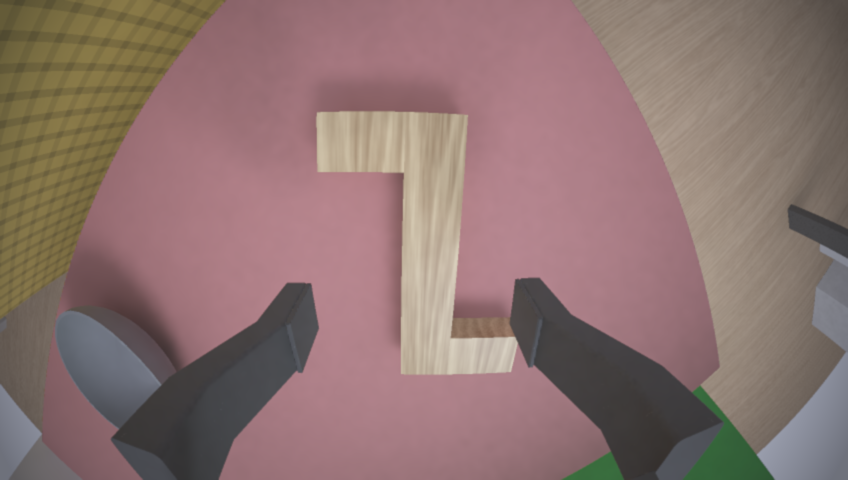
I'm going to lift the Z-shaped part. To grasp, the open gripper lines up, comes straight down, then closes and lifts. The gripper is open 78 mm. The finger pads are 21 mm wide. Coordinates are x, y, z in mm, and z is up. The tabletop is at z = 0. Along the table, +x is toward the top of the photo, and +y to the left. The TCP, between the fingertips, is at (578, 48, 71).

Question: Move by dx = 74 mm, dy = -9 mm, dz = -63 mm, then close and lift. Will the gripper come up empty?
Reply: Yes.

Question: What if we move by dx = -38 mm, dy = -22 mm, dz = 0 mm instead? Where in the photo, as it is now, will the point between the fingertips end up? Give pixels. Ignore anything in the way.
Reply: (464, 375)

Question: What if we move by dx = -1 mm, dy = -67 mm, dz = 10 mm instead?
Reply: (583, 312)
